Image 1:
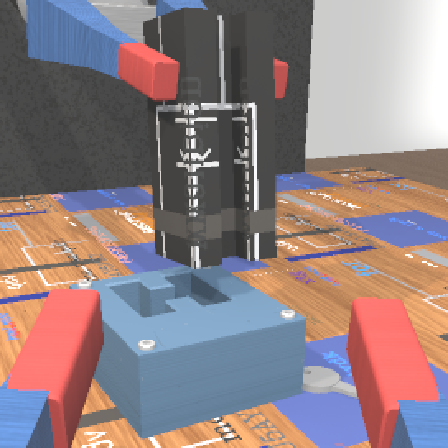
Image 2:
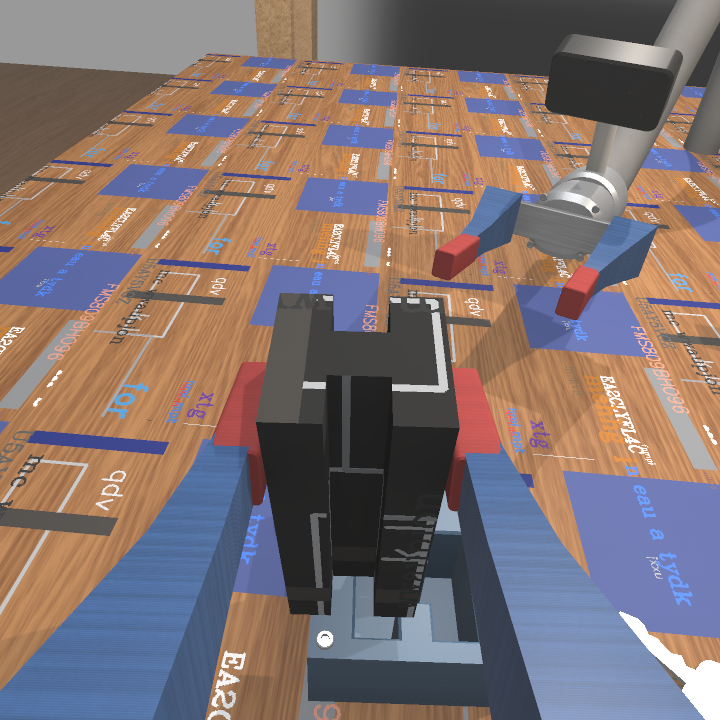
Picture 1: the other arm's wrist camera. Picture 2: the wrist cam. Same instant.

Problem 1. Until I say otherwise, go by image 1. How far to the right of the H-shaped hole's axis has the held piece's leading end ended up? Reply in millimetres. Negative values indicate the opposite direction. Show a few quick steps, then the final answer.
Lower end at (214, 255), H-shaped hole at (169, 291)
Gap along the axis ≈ 13.5 mm
Pushed straight in, it lands at (214, 283)
Its miss has a component of 44.6 px to the right
Scale that way ≈ 2.23 px/mm
Offset = 44.6 / 2.23 = 20.0 mm
=> 20.0

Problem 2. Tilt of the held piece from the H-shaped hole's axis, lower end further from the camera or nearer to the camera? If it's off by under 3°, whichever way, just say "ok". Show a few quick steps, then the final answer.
If it were straight, the held piece would be seen about 72° from end-on
It's seen about 79° from end-on
Its tail end leans 79 - 72 = 7° further from the camera, so its lower end points nearer to the camera
=> nearer

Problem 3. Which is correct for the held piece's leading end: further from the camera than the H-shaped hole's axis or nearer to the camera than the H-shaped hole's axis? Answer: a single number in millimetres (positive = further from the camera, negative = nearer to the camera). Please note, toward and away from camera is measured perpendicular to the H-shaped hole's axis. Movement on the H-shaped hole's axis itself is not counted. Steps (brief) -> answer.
Image 1: lower end at (214, 255), H-shaped hole at (169, 291)
Image 2: lower end at (353, 556), H-shaped hole at (413, 580)
Let g be the gap along the axis, d the offset away from image 1's camera, and s the offset to the right in image 1
s ≈ 20.0 mm
In image 1 it looks 15.8 mm out along the axis: 0.93 g + 0.36 d - 0.01 s = 15.8
In image 2 it looks 2.7 mm out along the axis: 0.52 g - 0.83 d + 0.2 s = 2.7
Solving: g = 13.4 mm, d = 9.9 mm
=> 9.9

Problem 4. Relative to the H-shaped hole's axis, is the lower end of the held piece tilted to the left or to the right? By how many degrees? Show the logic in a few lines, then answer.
Lower end at (214, 255)
50 mm back along its center line: (210, 141)
If it were straight, that would be at (215, 143)
The difference has a component of 4.2 px to the left
At about 2.35 px/mm, that's 4.2 / 2.35 = 1.8 mm
Its tail end leans asin(1.8 / 50) = 2° that way, so its lower end points to the right
=> 2° right

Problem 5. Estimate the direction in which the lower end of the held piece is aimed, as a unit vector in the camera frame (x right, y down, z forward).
[0.03, 0.97, 0.25]

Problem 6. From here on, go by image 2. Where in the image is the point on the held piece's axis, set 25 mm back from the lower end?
(354, 521)

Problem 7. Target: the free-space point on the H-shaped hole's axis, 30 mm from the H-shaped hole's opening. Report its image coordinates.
(423, 531)

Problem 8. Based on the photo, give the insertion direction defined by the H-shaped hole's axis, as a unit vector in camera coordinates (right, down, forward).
[-0.05, 0.78, 0.63]

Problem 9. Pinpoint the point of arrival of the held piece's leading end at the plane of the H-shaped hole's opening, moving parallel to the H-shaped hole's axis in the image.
(352, 577)
